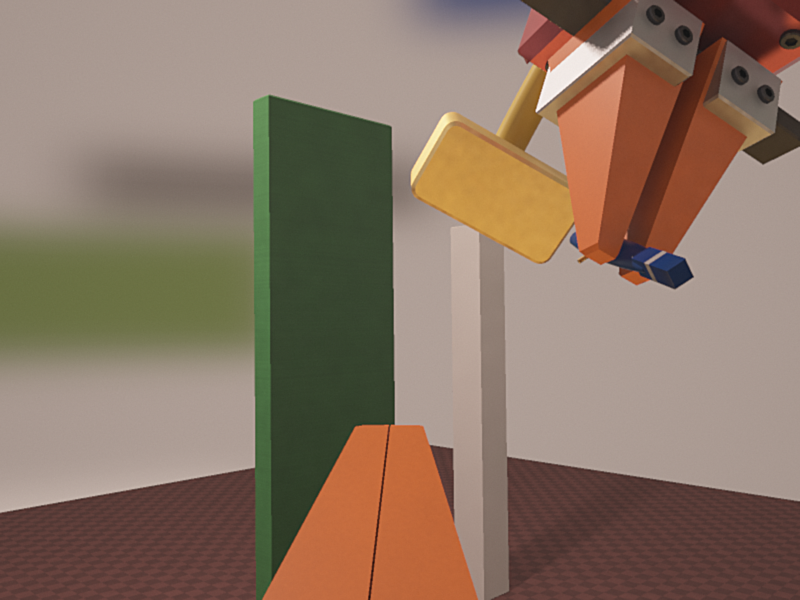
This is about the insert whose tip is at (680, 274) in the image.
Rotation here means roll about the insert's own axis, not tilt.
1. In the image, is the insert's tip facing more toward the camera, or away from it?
toward
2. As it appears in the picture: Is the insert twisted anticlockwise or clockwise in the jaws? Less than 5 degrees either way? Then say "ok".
clockwise
